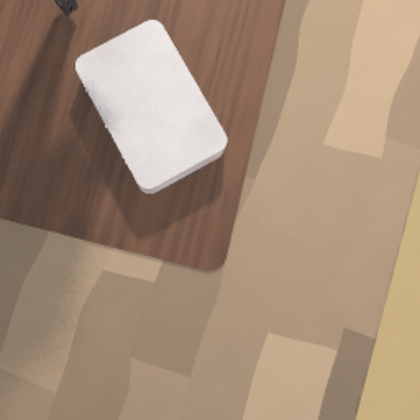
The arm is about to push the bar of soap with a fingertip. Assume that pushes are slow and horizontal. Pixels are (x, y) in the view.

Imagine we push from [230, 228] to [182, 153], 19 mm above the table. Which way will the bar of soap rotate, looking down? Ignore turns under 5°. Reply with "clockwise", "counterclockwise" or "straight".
straight
